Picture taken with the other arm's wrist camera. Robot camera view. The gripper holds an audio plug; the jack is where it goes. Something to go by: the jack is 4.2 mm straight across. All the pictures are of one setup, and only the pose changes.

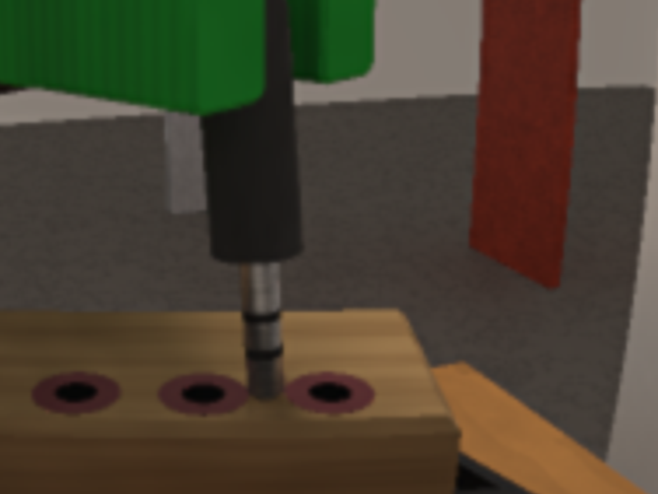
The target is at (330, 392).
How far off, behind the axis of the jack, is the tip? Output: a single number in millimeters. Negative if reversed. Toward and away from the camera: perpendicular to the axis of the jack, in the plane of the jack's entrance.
-1.5

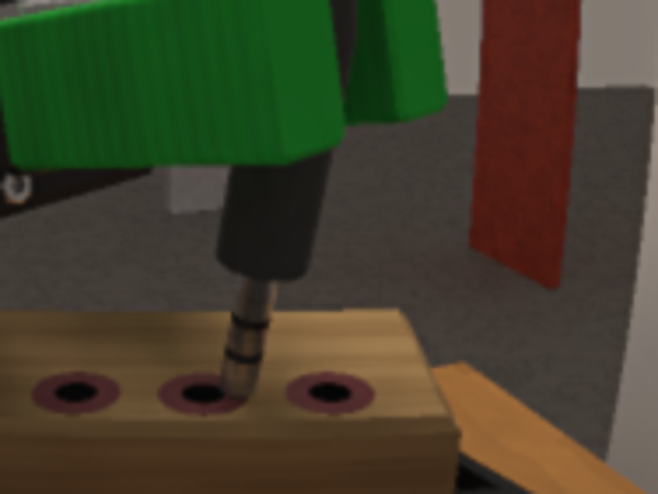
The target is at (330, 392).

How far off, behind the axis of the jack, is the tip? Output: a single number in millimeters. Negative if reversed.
-1.1

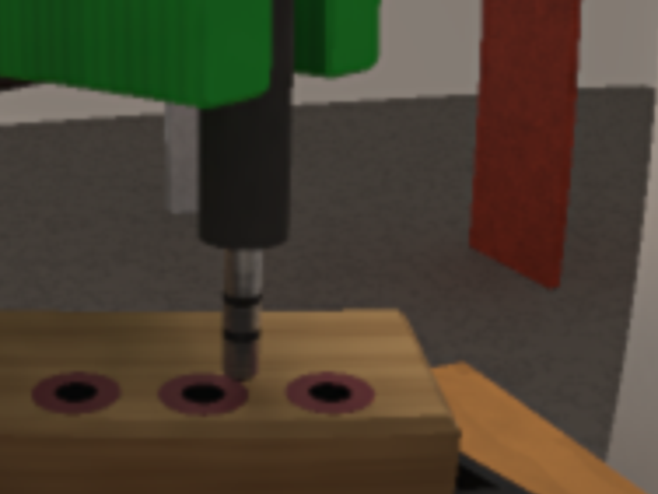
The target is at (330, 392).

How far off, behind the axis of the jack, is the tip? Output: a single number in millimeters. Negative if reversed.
0.6

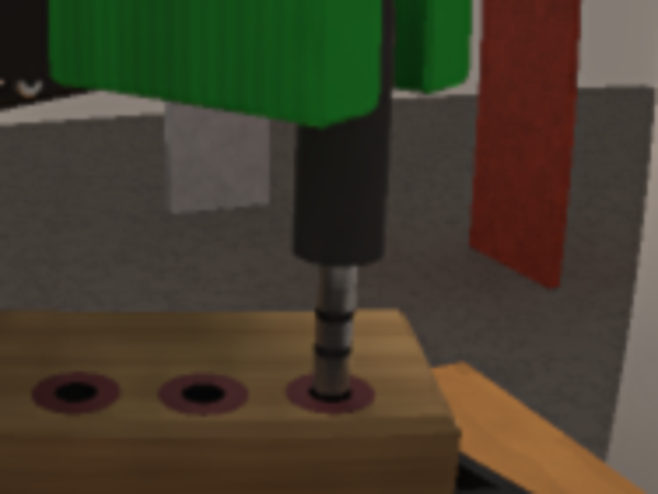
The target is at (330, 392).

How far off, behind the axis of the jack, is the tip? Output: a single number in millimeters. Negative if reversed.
0.0

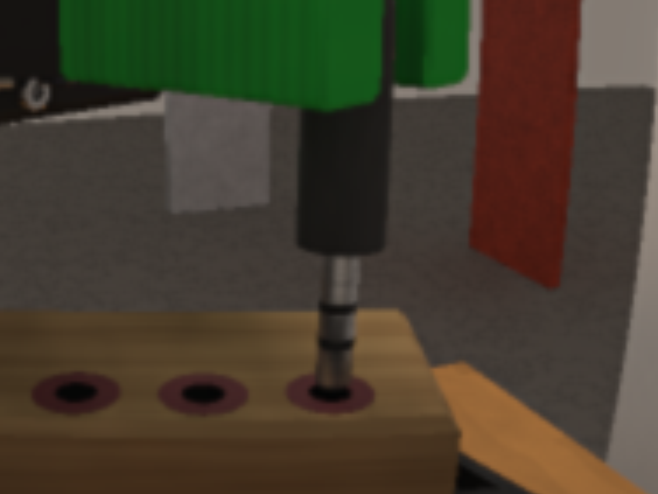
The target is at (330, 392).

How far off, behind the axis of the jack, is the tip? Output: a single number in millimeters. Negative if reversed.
1.2
